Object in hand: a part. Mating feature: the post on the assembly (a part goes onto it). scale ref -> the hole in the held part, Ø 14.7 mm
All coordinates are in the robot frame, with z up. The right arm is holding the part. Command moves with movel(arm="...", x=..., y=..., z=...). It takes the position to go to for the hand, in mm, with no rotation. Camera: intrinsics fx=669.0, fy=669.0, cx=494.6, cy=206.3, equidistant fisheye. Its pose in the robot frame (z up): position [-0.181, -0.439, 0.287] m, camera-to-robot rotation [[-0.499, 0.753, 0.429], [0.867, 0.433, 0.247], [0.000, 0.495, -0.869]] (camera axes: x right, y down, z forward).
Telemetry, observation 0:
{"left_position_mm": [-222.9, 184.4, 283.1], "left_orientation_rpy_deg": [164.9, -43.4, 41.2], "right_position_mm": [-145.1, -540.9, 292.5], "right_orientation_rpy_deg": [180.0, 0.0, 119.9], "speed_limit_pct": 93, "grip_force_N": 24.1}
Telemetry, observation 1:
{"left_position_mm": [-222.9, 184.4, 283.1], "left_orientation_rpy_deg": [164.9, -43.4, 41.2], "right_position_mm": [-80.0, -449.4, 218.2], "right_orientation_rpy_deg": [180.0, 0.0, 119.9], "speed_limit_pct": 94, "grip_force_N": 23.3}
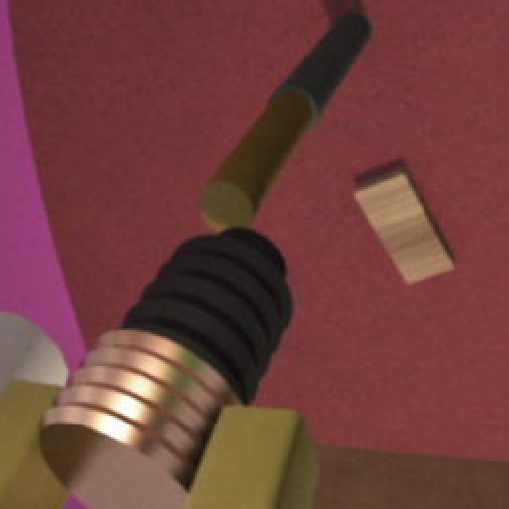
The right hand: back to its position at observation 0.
movel(arm="right", x=-145.1, y=-540.9, z=292.5)
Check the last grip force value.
23.3 N
